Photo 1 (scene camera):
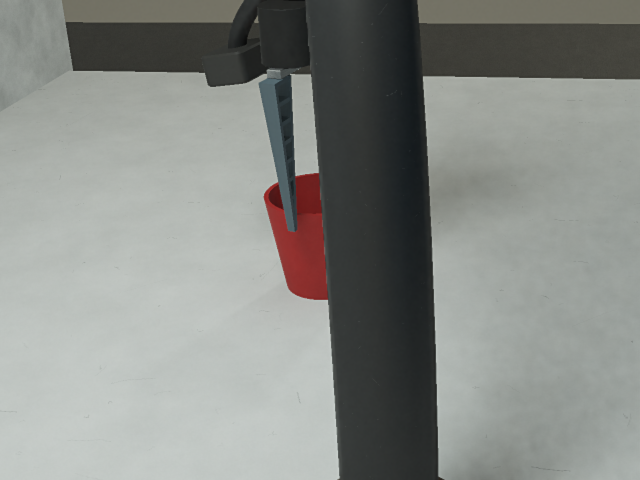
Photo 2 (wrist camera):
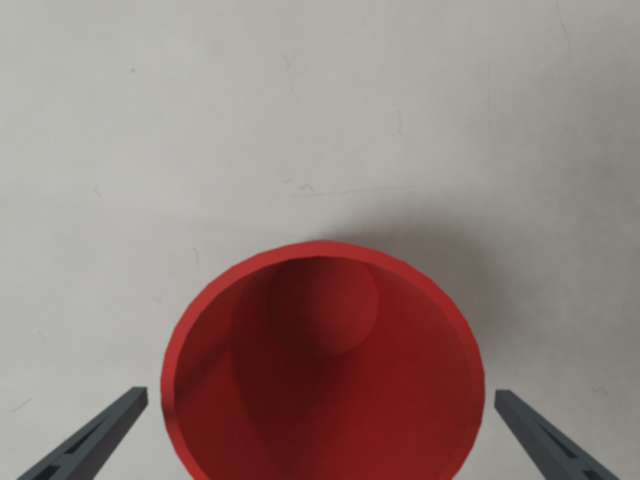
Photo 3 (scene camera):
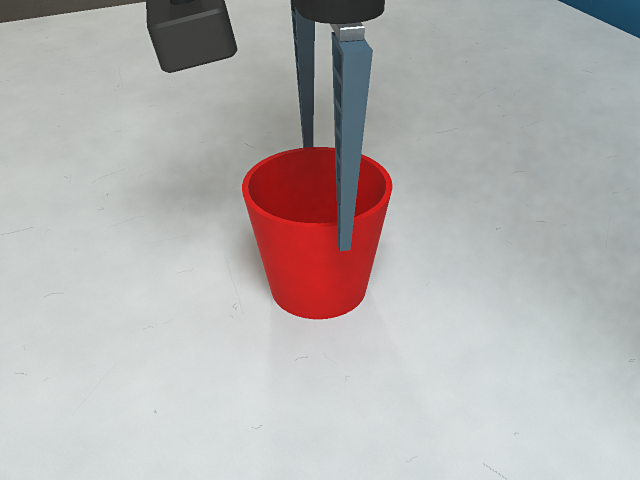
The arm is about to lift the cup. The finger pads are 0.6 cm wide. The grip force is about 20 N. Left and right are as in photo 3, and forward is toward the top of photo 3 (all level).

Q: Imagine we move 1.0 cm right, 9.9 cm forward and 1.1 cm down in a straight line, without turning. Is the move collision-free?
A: No
